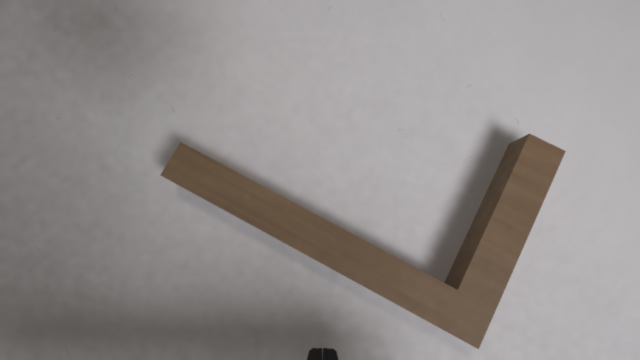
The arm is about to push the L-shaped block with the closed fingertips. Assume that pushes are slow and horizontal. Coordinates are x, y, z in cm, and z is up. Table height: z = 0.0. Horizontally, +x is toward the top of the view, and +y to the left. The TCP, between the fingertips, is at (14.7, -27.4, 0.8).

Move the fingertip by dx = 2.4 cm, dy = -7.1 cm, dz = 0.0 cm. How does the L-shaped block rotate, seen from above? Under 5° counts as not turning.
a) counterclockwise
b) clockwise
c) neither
a

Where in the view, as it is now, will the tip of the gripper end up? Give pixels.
(498, 288)
